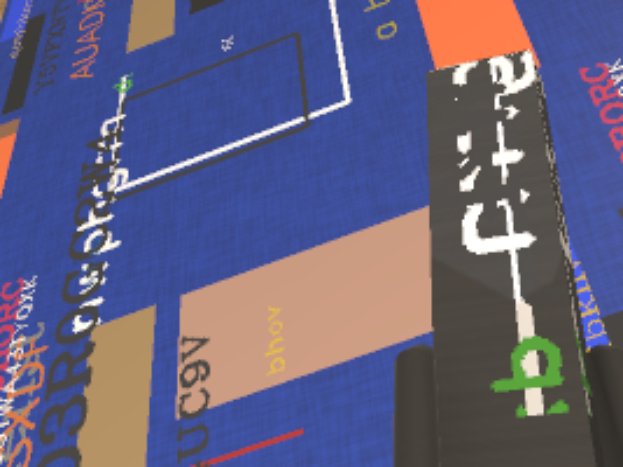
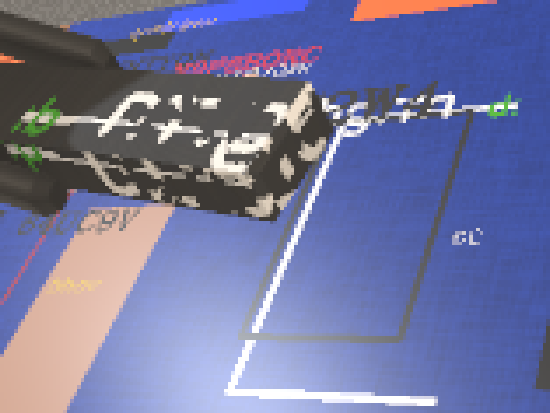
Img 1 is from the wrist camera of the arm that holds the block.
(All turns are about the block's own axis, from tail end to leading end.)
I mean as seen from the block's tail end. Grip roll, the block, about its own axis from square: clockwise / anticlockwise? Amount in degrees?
19° anticlockwise

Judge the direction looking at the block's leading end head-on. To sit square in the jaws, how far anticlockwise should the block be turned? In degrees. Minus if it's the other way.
19
